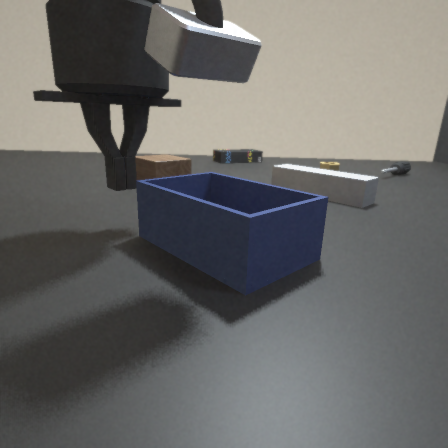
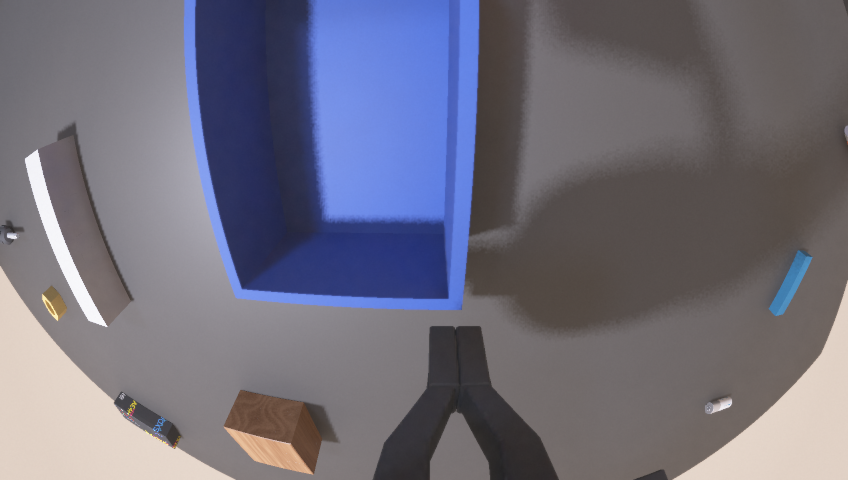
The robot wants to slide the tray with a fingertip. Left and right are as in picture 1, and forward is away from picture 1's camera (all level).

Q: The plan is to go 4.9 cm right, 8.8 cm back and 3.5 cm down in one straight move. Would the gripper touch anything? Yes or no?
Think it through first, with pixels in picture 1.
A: Path of the gripper's tip: (122, 187) to (165, 282)
Height above the table: 3.4 cm to -0.1 cm
After 1.8 cm, a finger hits the tray at (141, 180).
Answer: Yes
